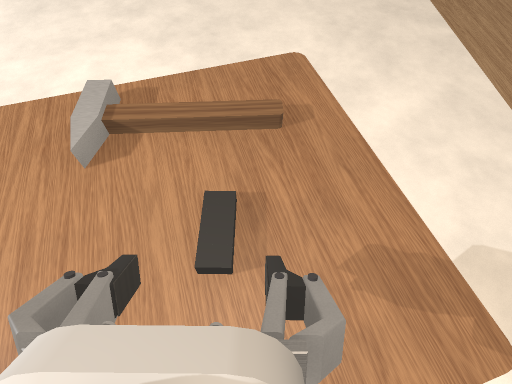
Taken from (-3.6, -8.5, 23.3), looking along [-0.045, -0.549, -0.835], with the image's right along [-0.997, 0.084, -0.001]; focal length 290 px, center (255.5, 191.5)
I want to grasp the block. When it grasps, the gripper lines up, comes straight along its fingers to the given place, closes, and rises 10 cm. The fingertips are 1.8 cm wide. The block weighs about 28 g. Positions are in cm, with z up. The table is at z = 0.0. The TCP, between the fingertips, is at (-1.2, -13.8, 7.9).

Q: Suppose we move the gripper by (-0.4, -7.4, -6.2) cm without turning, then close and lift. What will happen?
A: It's held firmly, and lifts cleanly.
